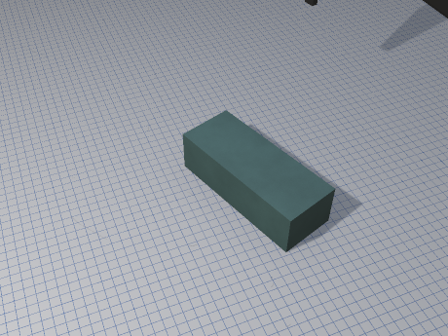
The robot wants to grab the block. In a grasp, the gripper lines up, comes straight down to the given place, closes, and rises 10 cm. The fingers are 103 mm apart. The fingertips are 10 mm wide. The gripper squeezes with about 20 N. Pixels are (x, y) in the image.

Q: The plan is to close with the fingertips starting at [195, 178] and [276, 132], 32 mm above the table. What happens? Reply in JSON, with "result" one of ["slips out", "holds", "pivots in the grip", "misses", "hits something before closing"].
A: {"result": "holds"}
